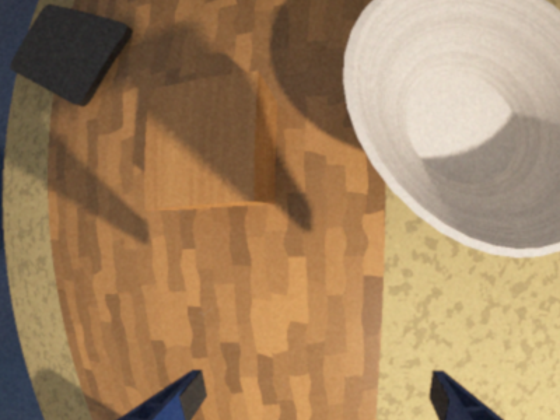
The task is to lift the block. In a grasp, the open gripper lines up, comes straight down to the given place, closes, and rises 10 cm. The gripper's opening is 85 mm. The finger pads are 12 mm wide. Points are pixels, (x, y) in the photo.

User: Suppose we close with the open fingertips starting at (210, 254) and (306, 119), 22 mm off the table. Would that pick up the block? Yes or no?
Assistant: No
